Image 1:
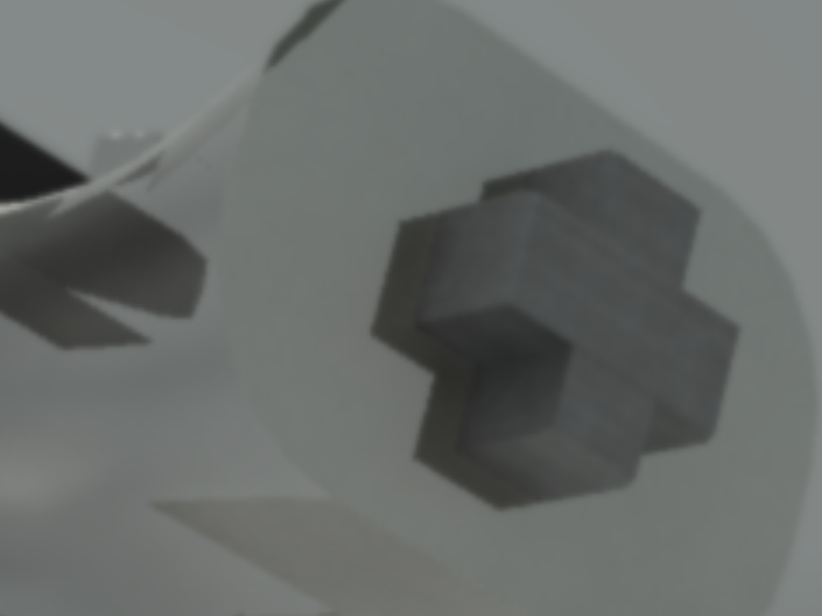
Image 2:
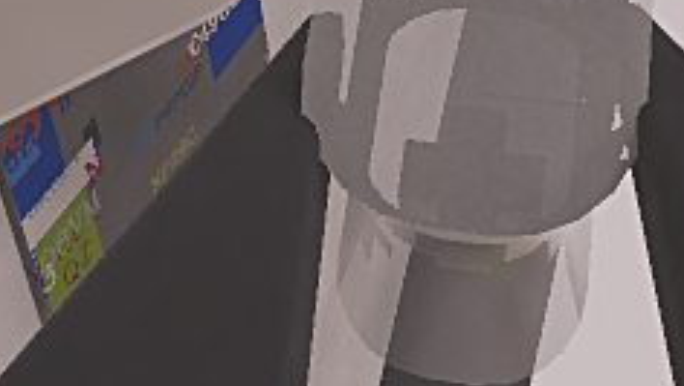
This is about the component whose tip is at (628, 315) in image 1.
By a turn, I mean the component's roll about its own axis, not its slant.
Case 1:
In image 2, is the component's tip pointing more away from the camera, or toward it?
Away
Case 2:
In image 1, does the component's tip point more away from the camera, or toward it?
Toward
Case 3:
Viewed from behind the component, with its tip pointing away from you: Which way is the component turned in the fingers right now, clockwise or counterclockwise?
Clockwise
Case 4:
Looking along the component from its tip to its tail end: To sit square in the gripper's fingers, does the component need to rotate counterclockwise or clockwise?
Clockwise
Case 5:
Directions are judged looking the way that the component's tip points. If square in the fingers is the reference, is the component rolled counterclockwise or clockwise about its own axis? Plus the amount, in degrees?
Clockwise, 8.6 degrees
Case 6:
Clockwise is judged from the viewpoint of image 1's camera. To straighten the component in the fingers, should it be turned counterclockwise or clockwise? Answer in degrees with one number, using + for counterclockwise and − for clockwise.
-8.6
